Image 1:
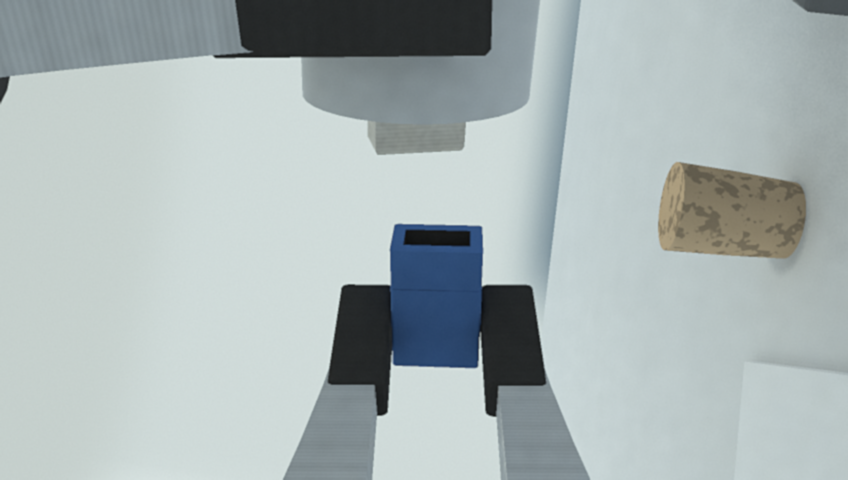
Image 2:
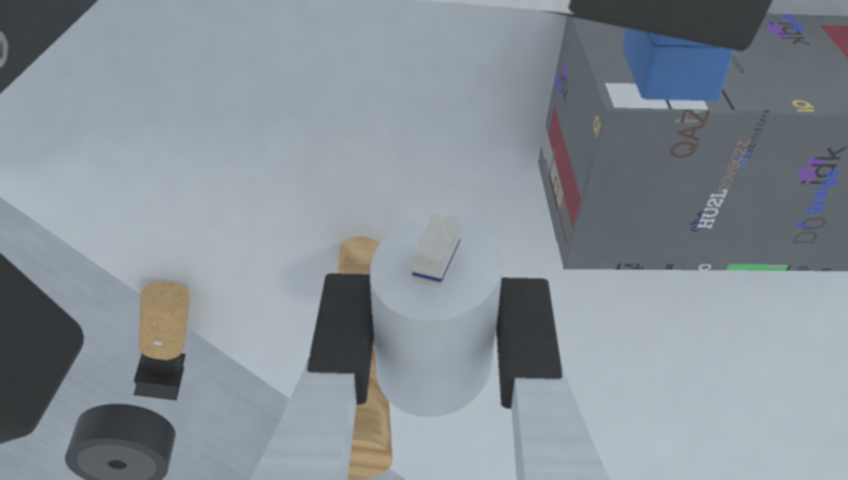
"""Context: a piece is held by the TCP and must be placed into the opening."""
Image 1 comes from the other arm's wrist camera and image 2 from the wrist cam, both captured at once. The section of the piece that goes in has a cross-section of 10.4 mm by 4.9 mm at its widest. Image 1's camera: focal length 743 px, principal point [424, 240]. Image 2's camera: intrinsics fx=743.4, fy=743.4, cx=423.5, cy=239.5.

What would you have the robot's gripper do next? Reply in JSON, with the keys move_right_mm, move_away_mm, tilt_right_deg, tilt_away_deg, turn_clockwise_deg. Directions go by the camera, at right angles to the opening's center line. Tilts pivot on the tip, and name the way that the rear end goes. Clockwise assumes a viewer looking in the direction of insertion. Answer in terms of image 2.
{"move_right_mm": 30.5, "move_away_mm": 6.7, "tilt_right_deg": 0, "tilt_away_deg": -2, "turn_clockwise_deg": 17}

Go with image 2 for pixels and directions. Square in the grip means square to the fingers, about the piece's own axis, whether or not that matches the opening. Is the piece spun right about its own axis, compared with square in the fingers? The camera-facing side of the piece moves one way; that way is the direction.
no
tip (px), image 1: [415, 145]
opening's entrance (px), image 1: [437, 237]
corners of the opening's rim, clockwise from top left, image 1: [405, 229], [470, 230], [470, 246], [403, 245]
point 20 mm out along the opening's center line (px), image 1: [438, 126]
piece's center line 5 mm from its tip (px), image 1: [416, 104]
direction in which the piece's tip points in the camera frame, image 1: [-0.04, 0.88, 0.47]
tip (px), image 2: [437, 235]
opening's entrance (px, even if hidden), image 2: [667, 72]
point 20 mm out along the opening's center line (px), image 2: [639, 190]
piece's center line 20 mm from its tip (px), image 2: [435, 318]
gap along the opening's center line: 28.5 mm
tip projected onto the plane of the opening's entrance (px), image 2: [440, 73]
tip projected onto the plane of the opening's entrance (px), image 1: [416, 345]

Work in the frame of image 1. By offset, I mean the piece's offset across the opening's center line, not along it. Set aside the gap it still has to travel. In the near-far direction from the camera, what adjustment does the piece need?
Move it farther from the camera.

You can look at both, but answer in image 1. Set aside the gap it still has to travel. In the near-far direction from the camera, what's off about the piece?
It's too near the camera.
